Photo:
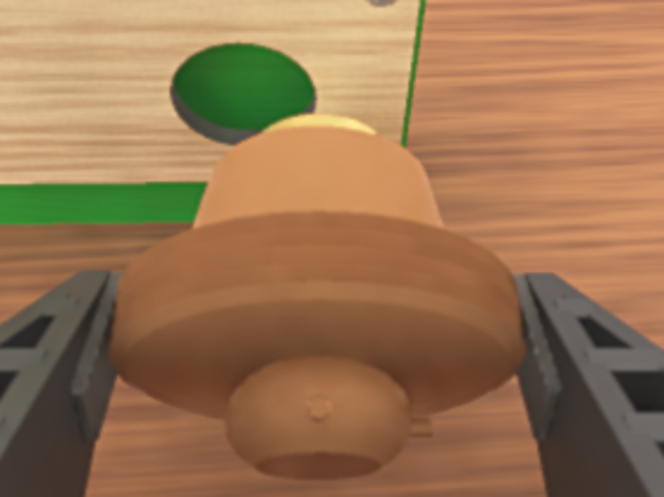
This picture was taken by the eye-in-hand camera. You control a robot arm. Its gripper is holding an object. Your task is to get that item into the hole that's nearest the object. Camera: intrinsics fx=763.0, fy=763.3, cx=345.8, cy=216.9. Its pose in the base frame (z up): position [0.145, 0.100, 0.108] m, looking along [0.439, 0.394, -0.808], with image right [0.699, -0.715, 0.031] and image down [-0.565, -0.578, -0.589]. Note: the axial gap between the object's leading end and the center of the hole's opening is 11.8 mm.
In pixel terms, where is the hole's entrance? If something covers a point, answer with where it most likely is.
(244, 98)
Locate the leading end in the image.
(319, 156)
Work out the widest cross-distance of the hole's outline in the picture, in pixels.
147
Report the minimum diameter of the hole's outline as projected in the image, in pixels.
104
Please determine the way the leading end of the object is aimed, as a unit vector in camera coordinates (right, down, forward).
[-0.02, -0.86, 0.51]
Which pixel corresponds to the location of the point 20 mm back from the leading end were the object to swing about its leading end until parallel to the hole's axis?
(321, 266)
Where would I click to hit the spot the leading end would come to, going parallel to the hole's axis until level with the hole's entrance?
(318, 100)
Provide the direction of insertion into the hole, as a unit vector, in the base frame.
[0.69, 0.73, 0.00]
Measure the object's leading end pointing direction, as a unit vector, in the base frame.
[0.70, 0.71, 0.10]
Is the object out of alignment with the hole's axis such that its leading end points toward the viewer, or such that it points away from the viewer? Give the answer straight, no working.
toward
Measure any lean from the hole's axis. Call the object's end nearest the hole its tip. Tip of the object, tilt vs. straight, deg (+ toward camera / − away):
6°
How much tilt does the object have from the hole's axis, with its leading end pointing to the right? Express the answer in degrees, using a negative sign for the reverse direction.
+1
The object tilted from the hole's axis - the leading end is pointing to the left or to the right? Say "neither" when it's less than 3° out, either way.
neither
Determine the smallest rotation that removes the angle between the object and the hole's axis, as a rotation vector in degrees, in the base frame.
[-4, 4, 1]
